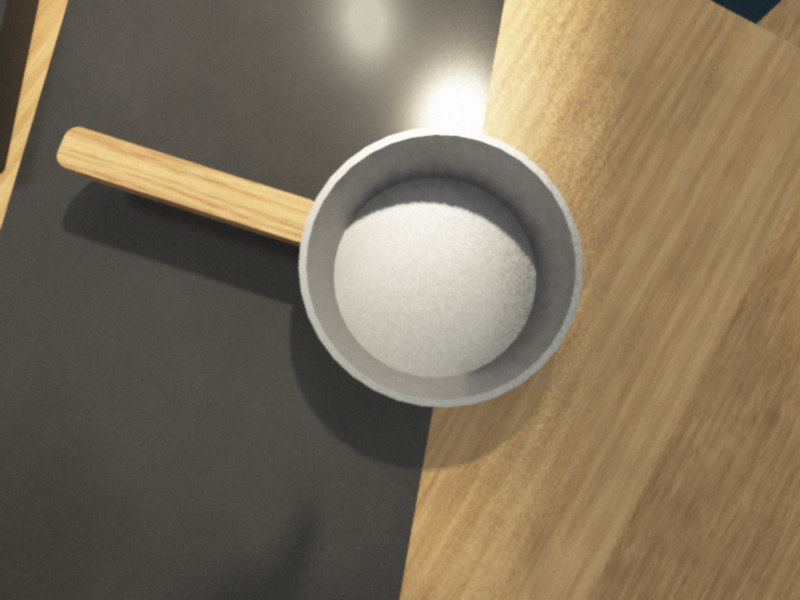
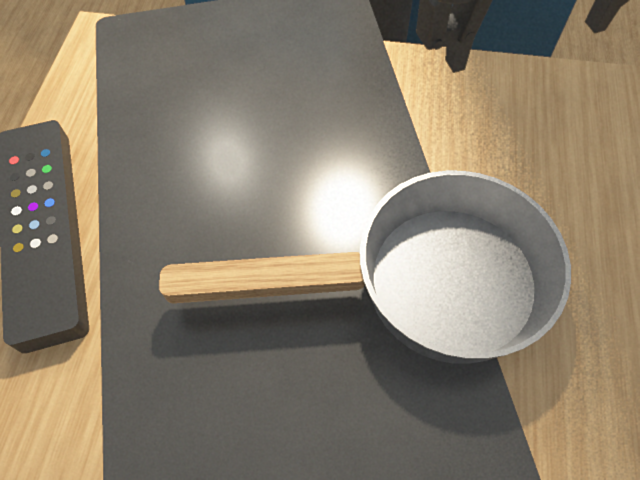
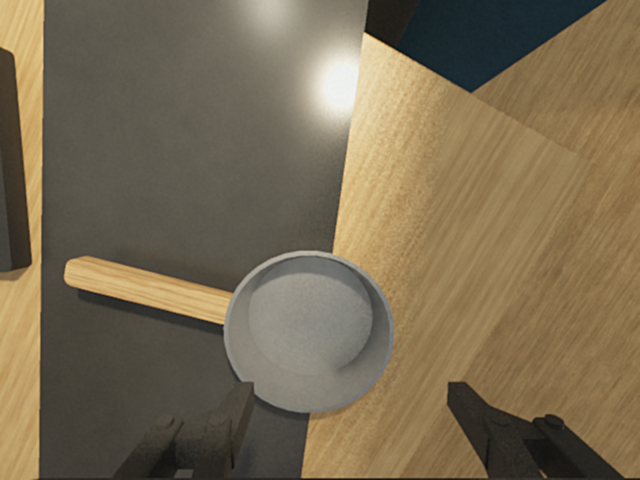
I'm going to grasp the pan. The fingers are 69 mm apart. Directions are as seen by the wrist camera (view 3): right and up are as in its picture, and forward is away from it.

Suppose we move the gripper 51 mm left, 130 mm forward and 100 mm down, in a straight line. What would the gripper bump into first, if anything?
Nothing
